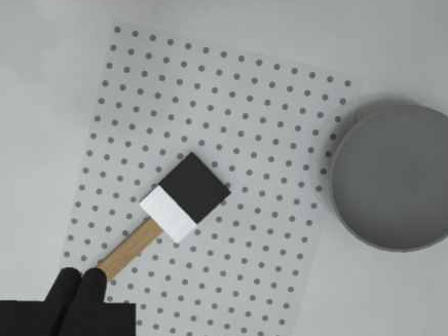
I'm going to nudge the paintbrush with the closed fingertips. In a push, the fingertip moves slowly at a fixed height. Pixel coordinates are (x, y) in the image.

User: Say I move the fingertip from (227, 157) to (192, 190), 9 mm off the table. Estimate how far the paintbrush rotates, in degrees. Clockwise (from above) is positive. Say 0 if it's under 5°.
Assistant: 0
